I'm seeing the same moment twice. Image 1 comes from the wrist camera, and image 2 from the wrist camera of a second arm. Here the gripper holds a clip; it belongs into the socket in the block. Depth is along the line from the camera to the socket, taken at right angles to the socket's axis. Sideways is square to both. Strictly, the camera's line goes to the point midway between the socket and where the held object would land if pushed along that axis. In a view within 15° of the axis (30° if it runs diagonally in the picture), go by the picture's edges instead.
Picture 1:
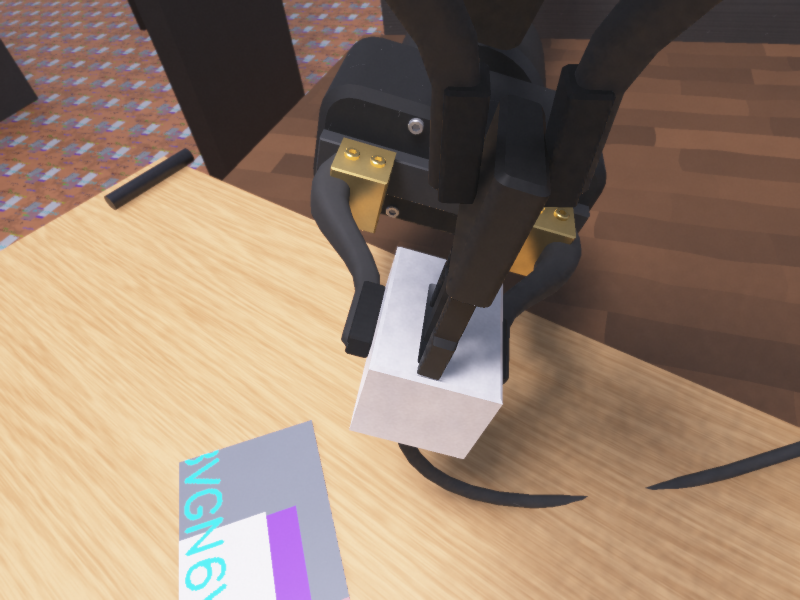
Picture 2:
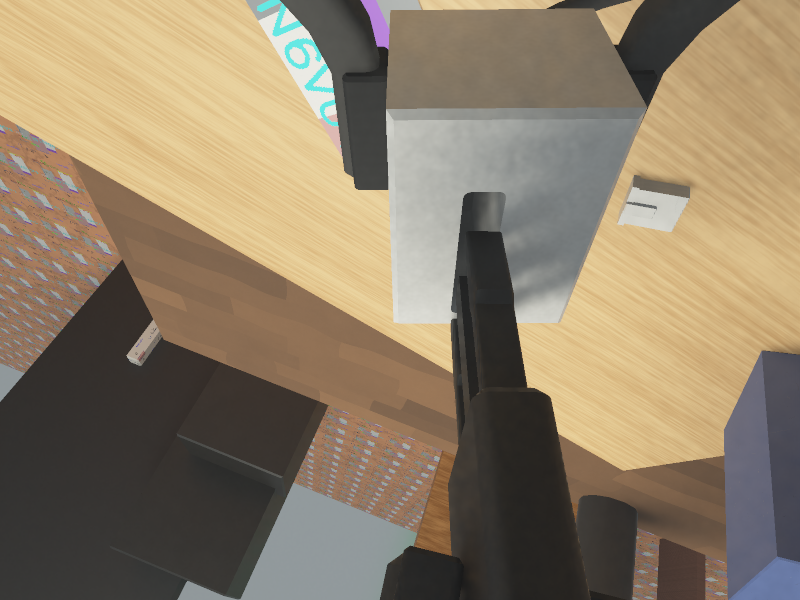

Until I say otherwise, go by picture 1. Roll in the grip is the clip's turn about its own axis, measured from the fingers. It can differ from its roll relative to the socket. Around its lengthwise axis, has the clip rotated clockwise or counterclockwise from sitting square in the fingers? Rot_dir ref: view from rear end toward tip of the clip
Clockwise
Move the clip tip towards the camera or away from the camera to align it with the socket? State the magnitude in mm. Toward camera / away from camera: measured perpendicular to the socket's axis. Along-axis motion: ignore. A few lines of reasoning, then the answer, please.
Picture 1: tip at [434, 336], socket at [435, 323]
Picture 2: tip at [473, 284], socket at [475, 260]
Let g be the gap along the axis, d the offset away from picture 1's camera, and s the offset to the right in picture 1
s ≈ 1.1 mm
In picture 1 it looks -2.6 mm out along the axis: 0.69 g + 0.72 d - 0.01 s = -2.6
In picture 2 it looks 3.4 mm out along the axis: 0.74 g - 0.62 d + 0.26 s = 3.4
Solving: g = 0.7 mm, d = -4.2 mm
Answer: Away, 4.2 mm
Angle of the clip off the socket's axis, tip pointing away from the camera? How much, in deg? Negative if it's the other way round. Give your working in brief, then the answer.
Tip at [434, 336]
30 mm back along its center line: [484, 226]
If it were straight, that would be at [484, 226]
The difference has a component of 0.3 px away from the camera
At about 3.39 px/mm, that's 0.3 / 3.39 = 0.1 mm
Its rear end leans asin(0.1 / 30) = 0° that way
Answer: 0
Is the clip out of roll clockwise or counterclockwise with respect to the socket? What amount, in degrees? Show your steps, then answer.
Across its tip, its midline runs from [424, 333] to [445, 340]
Matched to the socket, that would run from [424, 333] to [445, 339]
So it's rolled about 2° clockwise
Answer: Clockwise, 2 degrees
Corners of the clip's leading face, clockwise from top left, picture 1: [430, 298], [450, 304], [439, 380], [416, 373]
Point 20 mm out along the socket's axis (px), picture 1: [464, 255]
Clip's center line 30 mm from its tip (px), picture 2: [496, 496]
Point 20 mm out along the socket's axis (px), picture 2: [489, 388]
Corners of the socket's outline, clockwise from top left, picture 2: [463, 192], [507, 191], [483, 312], [450, 312]
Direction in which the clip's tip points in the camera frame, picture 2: [0.01, -0.78, 0.62]
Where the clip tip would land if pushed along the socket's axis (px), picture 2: [472, 281]
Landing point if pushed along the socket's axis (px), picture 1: [433, 338]
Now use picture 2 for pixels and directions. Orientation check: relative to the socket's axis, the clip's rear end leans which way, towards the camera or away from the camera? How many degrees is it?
0 degrees
